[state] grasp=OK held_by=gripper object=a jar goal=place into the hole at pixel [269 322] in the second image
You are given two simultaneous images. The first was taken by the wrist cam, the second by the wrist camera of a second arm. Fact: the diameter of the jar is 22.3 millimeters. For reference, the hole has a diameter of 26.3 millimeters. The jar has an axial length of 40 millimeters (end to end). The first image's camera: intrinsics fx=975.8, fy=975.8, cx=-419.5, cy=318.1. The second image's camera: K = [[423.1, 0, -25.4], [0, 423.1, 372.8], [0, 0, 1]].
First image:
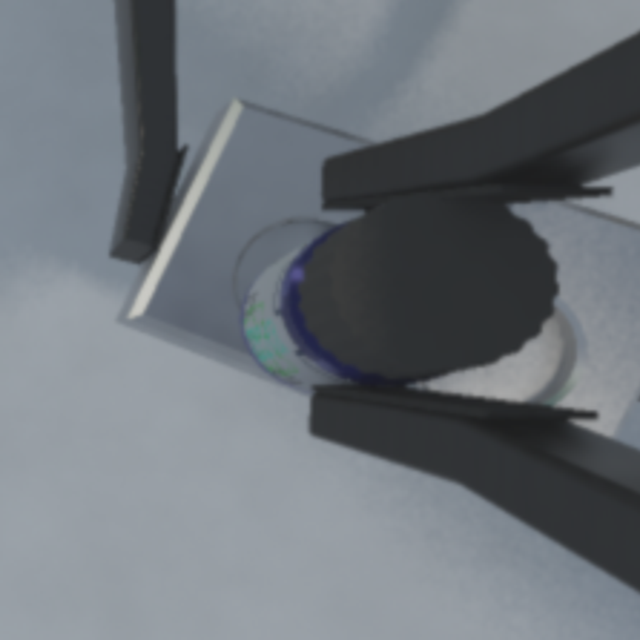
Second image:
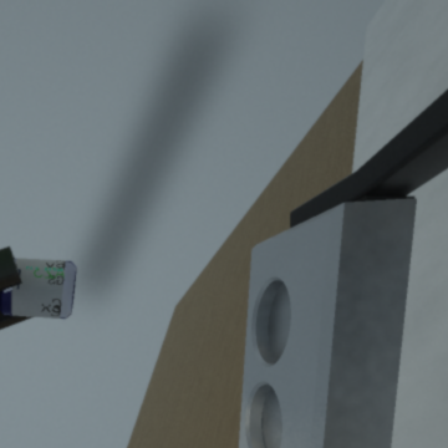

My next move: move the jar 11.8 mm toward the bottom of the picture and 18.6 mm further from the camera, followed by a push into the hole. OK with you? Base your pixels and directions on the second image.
No. That move goes the wrong way. Tilt the jar's tail end 5° toward the bottom of the picture and 3° further from the camera, pivoting on its leading end. Move the jar 11.8 mm toward the bottom of the picture and 18.6 mm nearer to the camera. Then guide it straight in.
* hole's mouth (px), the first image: (311, 282)
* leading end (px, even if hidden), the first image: (322, 323)
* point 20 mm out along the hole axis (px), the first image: (353, 273)
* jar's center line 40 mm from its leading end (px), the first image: (439, 280)
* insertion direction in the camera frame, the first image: [0.32, 0.05, 0.95]
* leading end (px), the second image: (73, 290)
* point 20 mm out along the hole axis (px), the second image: (199, 322)
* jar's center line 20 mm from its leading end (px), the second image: (22, 287)
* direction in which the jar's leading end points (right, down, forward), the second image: [0.98, 0.10, -0.18]
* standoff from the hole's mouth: 60.7 mm
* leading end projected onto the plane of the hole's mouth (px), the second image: (249, 287)
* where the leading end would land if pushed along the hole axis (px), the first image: (207, 336)
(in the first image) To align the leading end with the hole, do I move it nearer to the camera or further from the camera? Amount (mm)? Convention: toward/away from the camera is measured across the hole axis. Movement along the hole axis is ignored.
further, 20.7 mm
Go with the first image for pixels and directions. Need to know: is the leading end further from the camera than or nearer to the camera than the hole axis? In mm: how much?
nearer, 20.7 mm
